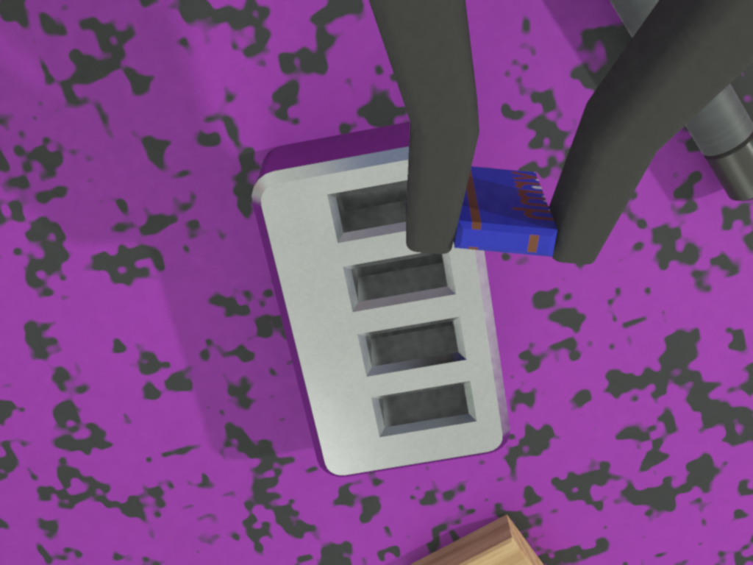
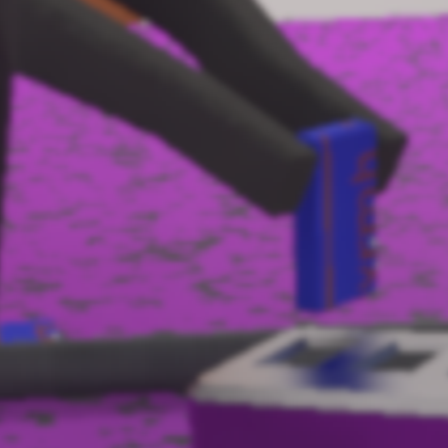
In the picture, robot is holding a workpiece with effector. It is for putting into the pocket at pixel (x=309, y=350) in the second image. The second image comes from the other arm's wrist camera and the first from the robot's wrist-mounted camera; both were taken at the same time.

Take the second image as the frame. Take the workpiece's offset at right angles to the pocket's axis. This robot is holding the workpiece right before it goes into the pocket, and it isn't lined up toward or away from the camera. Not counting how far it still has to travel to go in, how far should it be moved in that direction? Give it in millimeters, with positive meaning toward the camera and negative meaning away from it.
+19.7 mm

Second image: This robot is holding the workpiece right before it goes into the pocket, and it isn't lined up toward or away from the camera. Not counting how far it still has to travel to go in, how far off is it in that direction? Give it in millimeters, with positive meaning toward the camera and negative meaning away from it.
-19.7 mm

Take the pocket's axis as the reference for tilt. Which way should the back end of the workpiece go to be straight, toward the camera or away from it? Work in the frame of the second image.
Away from the camera, by 3°.

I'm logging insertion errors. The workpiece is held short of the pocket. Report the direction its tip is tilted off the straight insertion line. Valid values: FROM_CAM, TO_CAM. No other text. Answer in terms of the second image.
FROM_CAM

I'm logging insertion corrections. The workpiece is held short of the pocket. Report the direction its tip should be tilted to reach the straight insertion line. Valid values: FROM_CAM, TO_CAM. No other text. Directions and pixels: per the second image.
TO_CAM

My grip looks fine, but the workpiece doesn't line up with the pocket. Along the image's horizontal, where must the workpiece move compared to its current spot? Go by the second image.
To the left of it.

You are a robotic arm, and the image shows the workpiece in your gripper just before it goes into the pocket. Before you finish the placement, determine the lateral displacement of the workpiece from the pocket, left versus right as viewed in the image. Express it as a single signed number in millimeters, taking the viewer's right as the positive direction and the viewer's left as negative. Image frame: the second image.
+4.4 mm

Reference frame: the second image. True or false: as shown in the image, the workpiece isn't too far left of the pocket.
True
